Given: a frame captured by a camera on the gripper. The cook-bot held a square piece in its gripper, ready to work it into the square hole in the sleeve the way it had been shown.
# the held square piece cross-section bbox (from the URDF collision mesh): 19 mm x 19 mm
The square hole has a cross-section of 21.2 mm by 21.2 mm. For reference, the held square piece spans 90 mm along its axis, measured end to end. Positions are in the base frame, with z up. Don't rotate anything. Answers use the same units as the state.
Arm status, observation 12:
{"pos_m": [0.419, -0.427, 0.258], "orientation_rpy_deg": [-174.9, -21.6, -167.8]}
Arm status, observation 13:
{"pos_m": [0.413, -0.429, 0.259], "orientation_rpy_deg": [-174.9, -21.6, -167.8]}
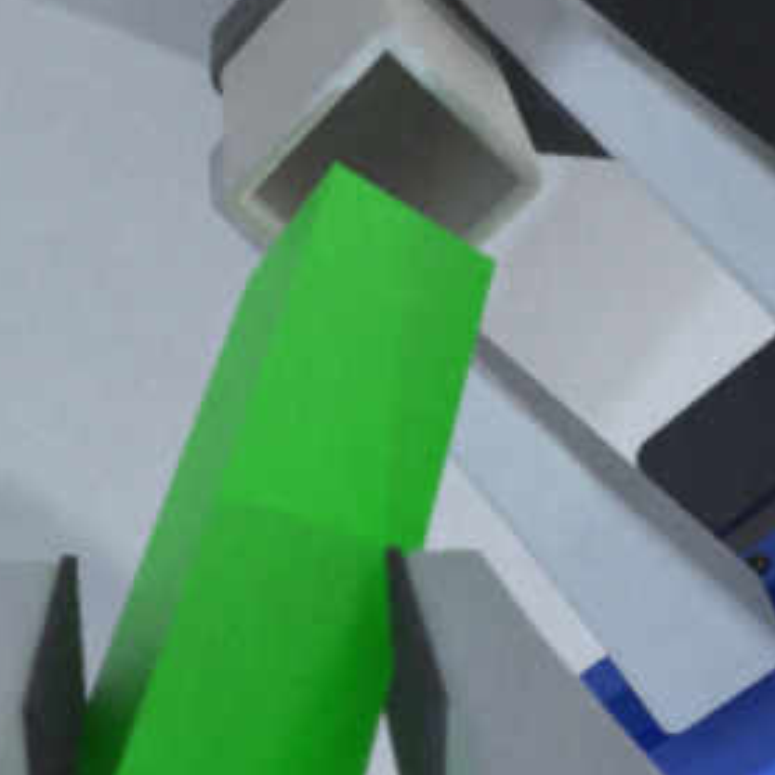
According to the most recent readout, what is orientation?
[-174.9, -21.6, -167.8]
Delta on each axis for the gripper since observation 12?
[-0.006, -0.002, 0.001]
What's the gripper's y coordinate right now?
-0.429
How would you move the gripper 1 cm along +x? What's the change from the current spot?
[0.010, 0.000, 0.000]
